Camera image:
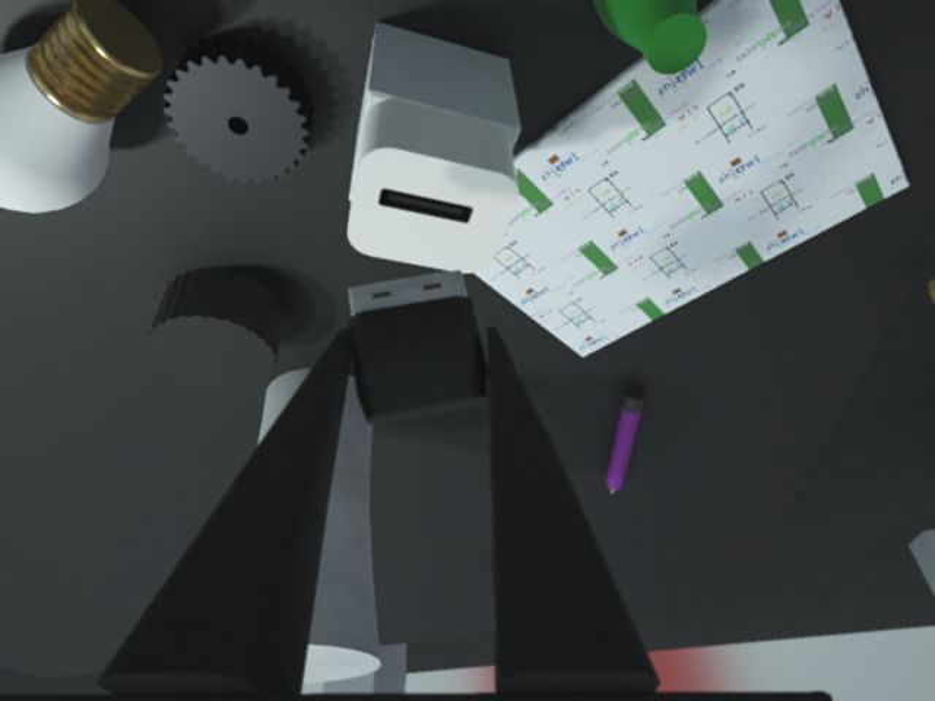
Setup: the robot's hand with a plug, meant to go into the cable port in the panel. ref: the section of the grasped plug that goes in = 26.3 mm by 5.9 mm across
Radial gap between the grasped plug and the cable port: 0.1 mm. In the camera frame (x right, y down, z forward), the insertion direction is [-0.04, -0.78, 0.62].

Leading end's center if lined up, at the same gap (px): [426, 302]
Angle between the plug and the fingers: 25°
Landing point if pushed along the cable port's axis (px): [408, 187]
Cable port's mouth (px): [426, 206]

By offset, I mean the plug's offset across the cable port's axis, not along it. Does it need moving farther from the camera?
Yes.
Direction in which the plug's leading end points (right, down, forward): [-0.19, -0.92, 0.35]

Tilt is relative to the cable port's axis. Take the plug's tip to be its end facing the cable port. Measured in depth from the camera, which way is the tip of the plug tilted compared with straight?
Toward the camera

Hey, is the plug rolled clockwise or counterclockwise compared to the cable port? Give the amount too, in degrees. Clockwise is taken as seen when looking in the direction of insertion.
Counterclockwise, 18°

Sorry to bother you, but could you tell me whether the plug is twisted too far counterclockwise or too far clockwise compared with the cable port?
Counterclockwise

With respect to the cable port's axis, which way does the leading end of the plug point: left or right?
Left

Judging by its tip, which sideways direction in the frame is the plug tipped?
Left
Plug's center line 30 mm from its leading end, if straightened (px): [402, 389]
